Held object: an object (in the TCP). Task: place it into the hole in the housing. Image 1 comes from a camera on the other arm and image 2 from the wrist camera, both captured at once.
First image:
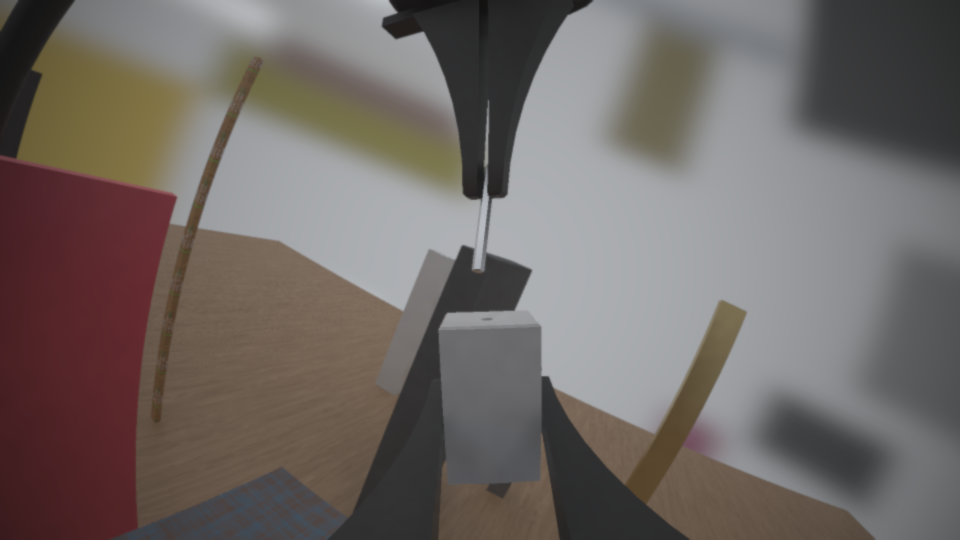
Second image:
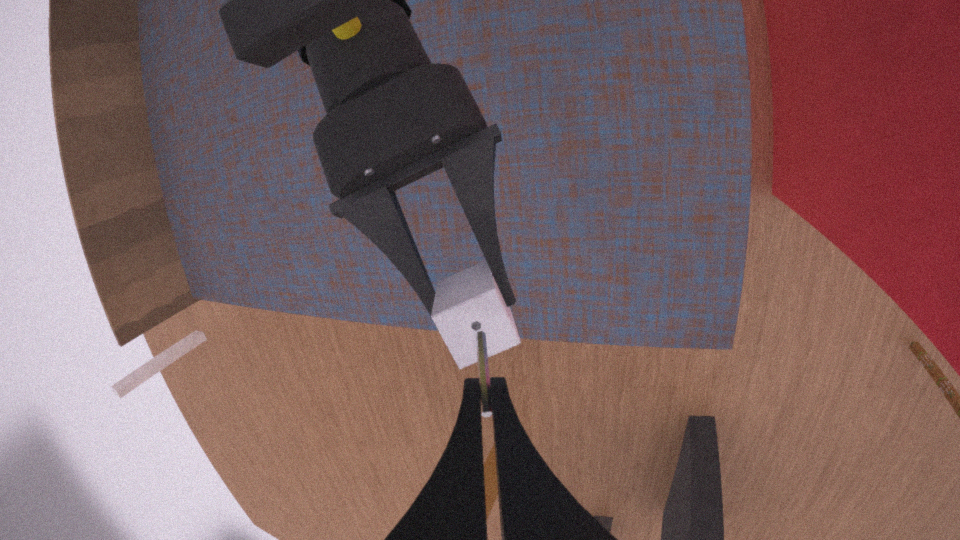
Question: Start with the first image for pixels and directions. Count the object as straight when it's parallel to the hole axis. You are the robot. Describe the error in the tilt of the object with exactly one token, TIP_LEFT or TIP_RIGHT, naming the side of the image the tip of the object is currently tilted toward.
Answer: TIP_LEFT

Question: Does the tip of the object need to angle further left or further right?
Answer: Further right

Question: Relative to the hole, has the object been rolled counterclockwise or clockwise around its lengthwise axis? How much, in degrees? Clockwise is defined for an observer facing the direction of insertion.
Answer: Unclear from this view: probably between 17 degrees clockwise and 12 degrees counterclockwise. I'd look again from closer, or from another side.

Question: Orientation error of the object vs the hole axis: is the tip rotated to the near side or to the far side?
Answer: near side

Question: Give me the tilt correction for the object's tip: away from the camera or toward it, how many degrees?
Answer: Away from the camera, 20°

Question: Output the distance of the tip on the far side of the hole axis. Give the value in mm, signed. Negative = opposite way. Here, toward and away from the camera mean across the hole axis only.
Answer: -2

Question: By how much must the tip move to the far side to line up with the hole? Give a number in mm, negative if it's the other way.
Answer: 2
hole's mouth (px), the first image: [486, 319]
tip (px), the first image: [477, 271]
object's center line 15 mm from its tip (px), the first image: [483, 224]
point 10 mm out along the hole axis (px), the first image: [485, 286]
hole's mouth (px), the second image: [476, 325]
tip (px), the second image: [480, 333]
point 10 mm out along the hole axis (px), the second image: [477, 335]
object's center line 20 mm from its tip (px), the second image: [483, 375]
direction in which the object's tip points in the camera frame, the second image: [-0.05, -0.59, 0.80]
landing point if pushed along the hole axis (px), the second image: [479, 319]
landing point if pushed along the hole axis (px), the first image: [479, 320]
